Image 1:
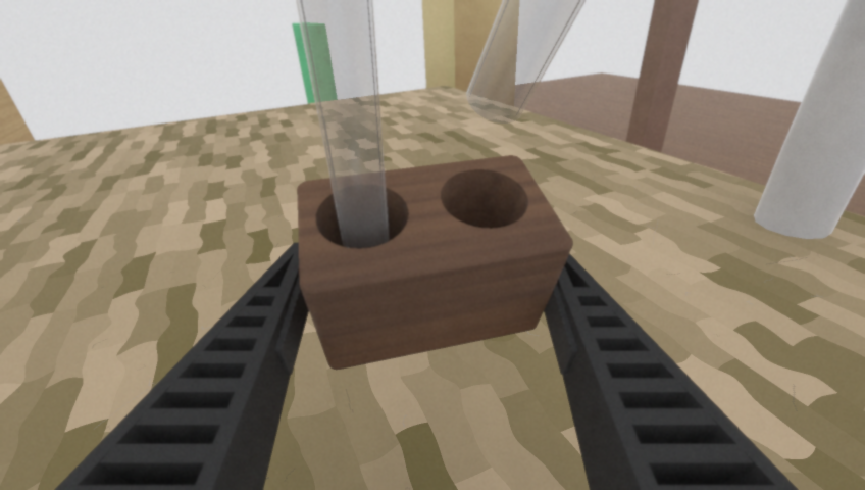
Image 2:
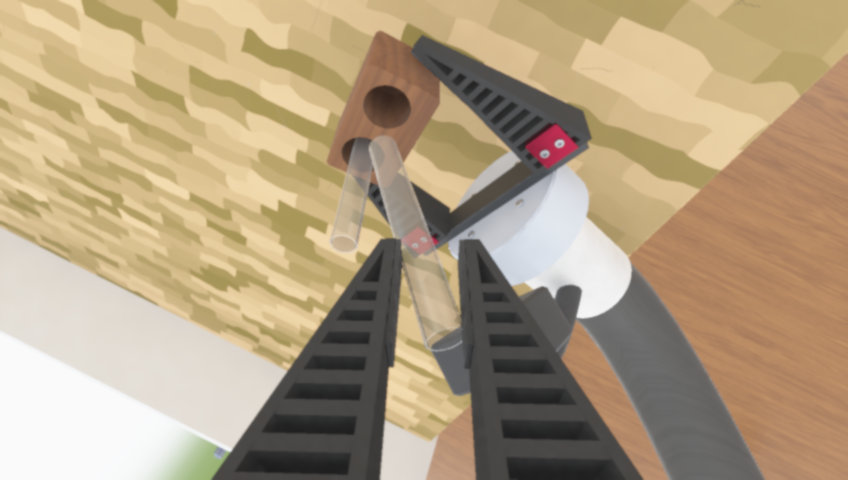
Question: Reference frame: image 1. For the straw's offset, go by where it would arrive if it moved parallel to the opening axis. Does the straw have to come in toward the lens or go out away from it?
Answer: out
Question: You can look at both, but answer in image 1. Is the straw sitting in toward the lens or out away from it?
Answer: in
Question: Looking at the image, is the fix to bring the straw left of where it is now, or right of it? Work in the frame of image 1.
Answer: The fix is to bring it right.
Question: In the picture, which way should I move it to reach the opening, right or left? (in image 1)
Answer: right
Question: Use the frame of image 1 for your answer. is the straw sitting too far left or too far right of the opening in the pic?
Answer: too far left
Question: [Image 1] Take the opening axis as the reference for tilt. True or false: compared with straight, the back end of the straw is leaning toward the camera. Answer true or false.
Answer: true
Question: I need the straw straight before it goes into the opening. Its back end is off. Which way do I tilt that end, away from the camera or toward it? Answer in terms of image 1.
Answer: Away from the camera.
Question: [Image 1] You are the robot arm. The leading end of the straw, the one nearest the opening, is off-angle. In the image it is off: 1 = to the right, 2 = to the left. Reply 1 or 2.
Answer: 2
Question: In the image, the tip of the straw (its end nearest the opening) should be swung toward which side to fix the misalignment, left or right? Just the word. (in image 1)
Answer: right
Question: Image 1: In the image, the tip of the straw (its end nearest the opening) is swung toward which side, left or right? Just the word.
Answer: left
